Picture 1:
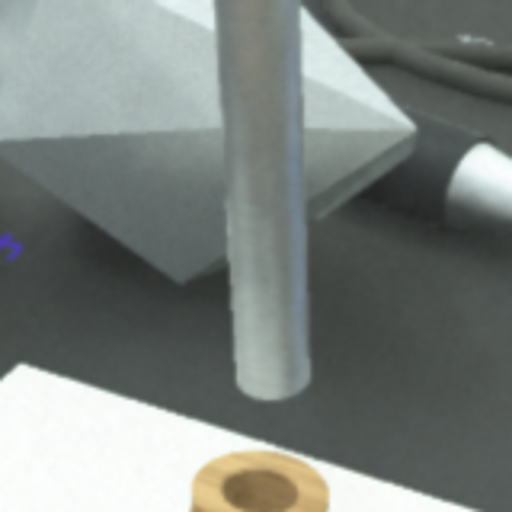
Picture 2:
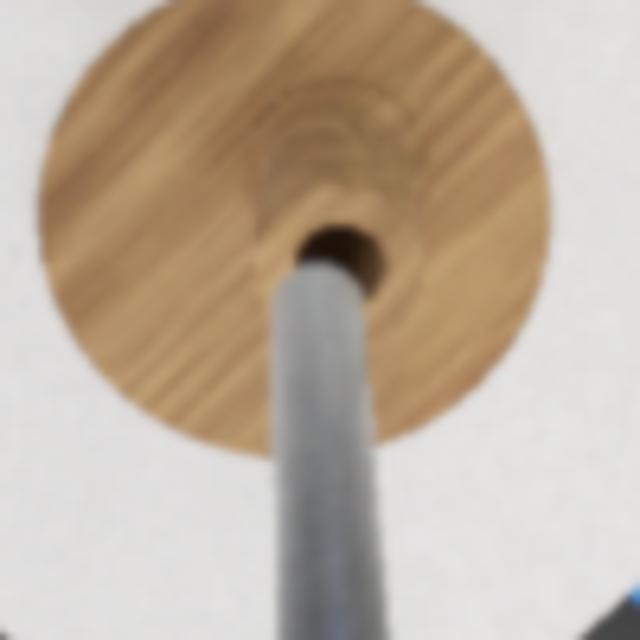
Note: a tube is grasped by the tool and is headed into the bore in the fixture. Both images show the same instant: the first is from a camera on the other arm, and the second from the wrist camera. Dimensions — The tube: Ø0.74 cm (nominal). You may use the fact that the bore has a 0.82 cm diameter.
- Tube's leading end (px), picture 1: [273, 377]
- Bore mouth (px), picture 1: [260, 489]
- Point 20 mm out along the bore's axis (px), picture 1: [277, 320]
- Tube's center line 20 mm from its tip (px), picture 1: [265, 197]
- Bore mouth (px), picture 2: [339, 268]
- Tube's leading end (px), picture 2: [316, 305]
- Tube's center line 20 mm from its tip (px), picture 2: [323, 432]
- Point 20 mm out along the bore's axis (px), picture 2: [342, 351]
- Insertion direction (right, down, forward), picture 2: [-0.06, -0.32, 0.95]
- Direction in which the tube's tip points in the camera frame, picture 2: [-0.08, -0.45, 0.89]
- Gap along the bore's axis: 12.2 mm
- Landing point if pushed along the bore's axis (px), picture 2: [316, 257]
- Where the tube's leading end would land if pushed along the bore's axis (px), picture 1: [263, 477]

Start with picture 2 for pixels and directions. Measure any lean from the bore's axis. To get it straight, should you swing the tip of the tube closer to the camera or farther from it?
farther

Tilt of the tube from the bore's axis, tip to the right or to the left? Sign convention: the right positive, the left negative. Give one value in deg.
-1.1

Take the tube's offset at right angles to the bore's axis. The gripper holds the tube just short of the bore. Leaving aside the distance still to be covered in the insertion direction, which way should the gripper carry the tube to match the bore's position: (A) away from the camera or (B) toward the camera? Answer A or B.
A

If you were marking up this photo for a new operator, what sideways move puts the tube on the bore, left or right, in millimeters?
Right, 2.0 mm

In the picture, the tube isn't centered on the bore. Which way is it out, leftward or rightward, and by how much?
Leftward, 2.0 mm
